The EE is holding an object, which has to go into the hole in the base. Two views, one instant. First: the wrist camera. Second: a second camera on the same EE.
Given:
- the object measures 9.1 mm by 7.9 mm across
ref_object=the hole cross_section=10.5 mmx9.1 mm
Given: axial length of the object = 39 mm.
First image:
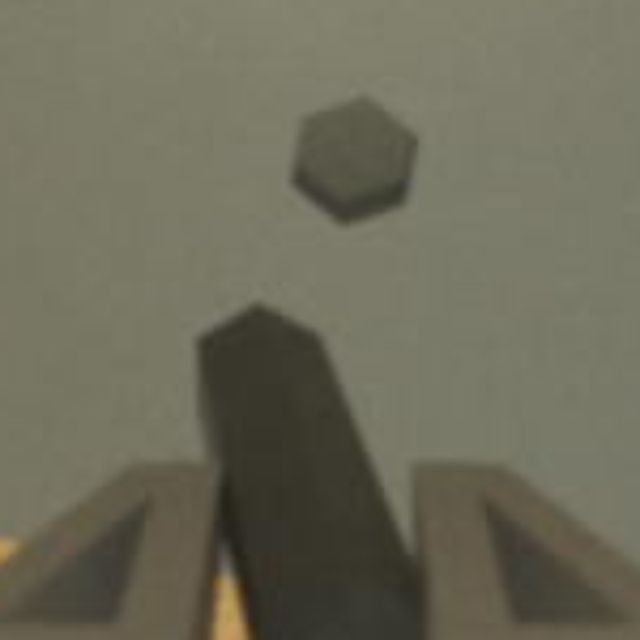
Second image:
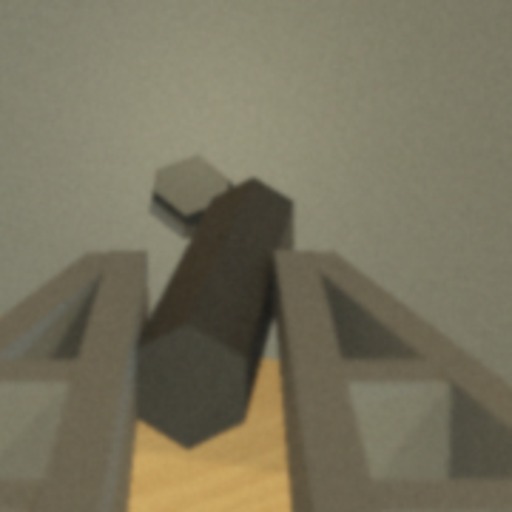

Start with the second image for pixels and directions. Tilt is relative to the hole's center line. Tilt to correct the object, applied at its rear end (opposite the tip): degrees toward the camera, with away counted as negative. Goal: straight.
-2°
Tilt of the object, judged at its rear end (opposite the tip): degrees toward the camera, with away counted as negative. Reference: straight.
2°
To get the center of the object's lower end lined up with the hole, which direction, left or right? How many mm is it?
Left, 6.5 mm
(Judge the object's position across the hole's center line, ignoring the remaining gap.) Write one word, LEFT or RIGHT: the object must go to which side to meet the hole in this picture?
LEFT
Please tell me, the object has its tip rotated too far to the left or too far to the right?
Too far to the right.
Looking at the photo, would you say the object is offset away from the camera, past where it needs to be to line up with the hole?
No
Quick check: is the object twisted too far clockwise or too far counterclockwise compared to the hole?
counterclockwise
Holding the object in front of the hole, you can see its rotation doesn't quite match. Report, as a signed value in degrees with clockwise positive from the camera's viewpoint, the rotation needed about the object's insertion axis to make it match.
+10 degrees
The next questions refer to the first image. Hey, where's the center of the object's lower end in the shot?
(258, 370)
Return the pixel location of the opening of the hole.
(354, 161)
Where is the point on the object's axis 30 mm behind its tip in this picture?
(322, 581)
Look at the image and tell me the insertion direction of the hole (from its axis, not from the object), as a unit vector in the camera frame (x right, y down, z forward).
[0.00, -0.16, 0.99]
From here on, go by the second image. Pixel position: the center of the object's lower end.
(252, 222)
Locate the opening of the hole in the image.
(191, 197)
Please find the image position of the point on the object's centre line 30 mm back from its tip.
(206, 339)
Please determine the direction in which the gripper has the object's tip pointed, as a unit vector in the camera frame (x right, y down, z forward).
[0.14, -0.12, 0.98]
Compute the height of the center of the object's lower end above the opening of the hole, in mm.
29.5 mm
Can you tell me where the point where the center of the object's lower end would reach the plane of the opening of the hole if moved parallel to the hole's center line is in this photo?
(246, 138)
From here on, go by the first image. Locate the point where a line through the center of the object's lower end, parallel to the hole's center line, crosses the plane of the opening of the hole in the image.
(270, 252)
